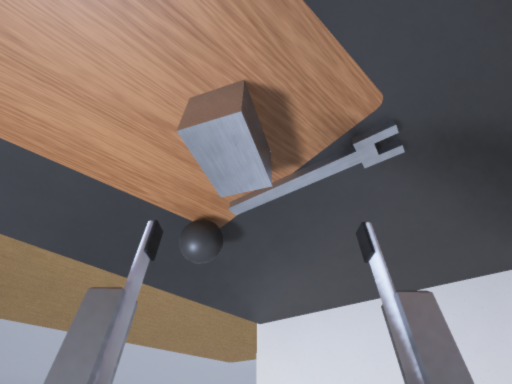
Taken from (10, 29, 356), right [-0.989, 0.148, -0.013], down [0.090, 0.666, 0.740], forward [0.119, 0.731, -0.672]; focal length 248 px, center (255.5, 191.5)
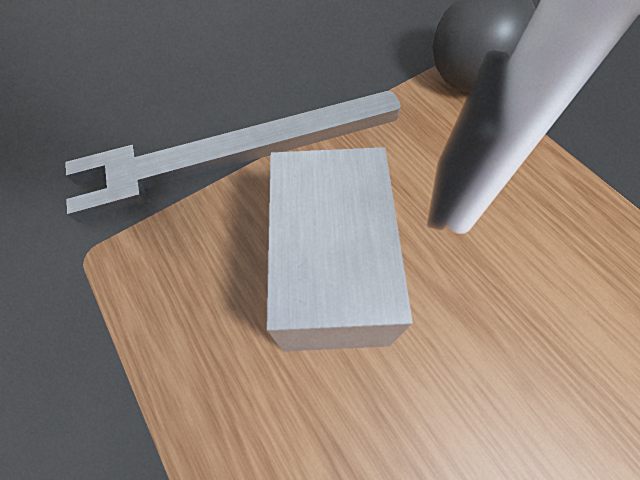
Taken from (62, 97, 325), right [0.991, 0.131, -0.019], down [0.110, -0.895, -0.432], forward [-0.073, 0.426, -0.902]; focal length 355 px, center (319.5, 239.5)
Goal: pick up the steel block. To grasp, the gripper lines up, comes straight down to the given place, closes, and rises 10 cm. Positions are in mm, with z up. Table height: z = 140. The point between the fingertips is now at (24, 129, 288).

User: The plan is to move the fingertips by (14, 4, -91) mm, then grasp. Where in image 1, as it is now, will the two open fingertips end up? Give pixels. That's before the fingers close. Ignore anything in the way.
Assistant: (178, 129) and (305, 129)

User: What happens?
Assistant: The fingers miss it, and close on air.

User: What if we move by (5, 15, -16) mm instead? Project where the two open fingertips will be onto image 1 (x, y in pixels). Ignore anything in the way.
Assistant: (171, 217) and (337, 218)

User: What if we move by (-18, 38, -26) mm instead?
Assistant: (221, 223) and (367, 224)

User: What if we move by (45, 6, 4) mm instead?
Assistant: (83, 244) and (268, 246)

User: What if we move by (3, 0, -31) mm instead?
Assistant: (170, 181) and (338, 182)

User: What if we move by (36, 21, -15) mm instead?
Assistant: (126, 228) and (284, 229)

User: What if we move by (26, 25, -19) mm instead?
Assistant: (147, 226) and (300, 227)

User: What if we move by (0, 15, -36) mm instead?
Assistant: (186, 192) and (339, 193)

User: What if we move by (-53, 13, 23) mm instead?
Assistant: (272, 276) and (494, 278)
